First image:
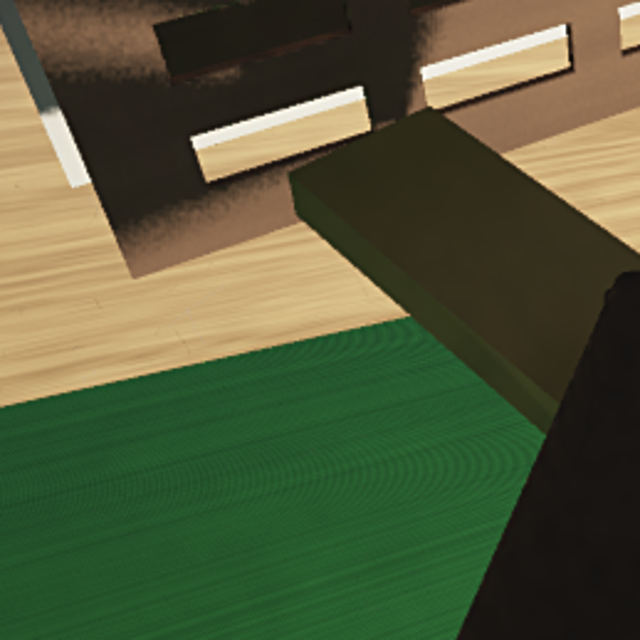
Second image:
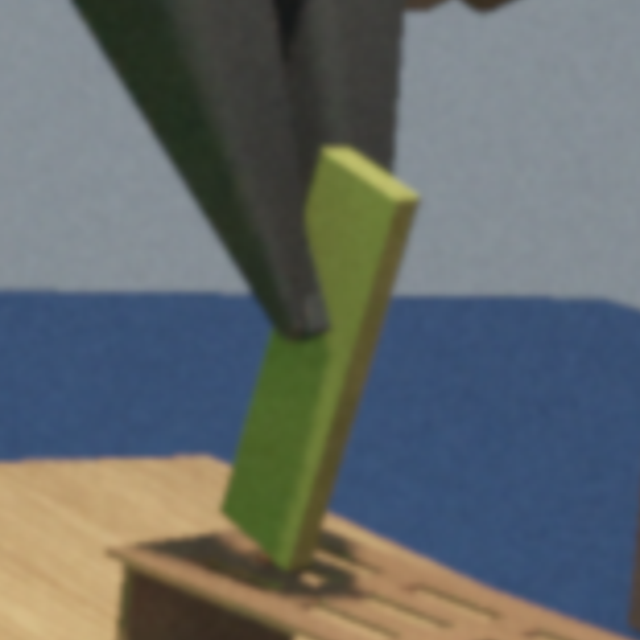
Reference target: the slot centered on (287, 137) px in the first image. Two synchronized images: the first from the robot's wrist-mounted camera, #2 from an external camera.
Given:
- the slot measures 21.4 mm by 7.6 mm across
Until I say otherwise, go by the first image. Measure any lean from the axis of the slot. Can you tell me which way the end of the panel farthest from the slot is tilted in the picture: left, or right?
Right
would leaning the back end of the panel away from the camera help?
no
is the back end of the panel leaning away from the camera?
yes
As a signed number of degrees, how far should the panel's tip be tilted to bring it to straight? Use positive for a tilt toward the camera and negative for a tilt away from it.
-8°
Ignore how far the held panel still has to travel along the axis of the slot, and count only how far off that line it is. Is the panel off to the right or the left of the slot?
It's off to the right.
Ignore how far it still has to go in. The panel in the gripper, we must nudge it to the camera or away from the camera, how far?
To the camera, 2.1 mm.
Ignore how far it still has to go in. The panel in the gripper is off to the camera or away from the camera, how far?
Away from the camera, 2.1 mm.
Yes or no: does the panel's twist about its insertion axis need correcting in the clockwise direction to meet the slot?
No
